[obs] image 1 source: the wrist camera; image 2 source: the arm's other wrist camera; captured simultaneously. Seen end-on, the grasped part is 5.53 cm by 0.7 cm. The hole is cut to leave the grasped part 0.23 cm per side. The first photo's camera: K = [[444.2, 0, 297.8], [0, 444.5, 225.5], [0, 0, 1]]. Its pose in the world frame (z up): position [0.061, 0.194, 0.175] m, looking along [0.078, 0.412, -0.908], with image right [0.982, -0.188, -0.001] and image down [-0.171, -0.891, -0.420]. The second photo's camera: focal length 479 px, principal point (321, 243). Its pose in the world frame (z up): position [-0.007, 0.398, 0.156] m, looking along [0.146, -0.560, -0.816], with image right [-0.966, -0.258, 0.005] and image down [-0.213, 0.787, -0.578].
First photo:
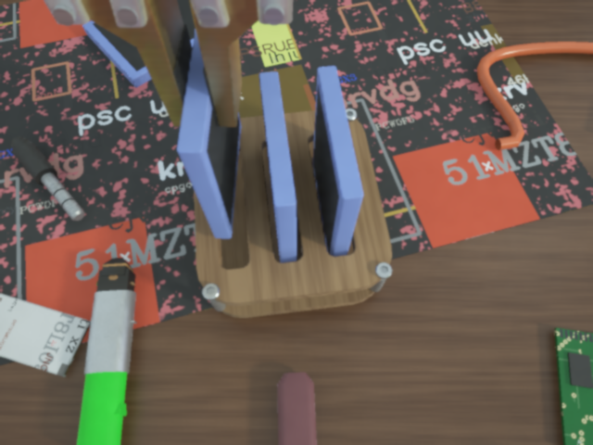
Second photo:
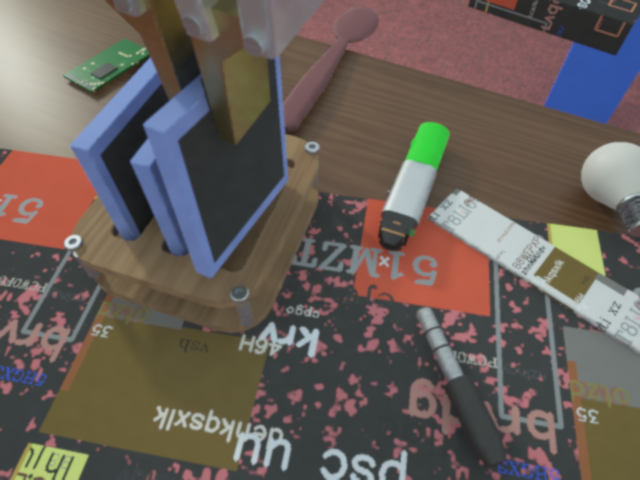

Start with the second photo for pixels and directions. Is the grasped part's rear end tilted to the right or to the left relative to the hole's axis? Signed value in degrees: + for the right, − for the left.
1
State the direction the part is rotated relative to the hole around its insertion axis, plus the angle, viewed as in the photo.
clockwise, 9°
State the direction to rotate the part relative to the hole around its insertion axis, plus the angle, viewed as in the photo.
counterclockwise, 9°
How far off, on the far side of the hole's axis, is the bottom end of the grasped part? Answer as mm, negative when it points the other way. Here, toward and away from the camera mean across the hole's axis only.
-8.1
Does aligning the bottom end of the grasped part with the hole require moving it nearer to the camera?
No
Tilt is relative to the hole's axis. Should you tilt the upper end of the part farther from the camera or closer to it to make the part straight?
closer
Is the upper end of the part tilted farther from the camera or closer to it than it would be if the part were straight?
farther
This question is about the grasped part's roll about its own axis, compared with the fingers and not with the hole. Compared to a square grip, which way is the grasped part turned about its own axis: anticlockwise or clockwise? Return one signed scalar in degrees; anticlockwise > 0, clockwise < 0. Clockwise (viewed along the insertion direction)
0
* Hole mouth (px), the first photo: (230, 201)
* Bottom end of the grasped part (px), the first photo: (228, 178)
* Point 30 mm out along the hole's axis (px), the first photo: (219, 163)
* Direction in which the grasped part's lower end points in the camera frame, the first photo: [-0.01, 0.39, 0.92]
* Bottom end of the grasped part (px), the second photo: (245, 221)
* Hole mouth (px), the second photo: (256, 208)
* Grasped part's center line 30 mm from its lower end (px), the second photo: (234, 163)
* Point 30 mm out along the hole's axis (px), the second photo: (247, 153)
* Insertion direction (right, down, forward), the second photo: [0.00, 0.58, 0.82]
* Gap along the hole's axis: 3.0 mm
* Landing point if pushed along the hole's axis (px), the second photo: (246, 226)
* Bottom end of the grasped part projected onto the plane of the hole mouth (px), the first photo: (229, 182)
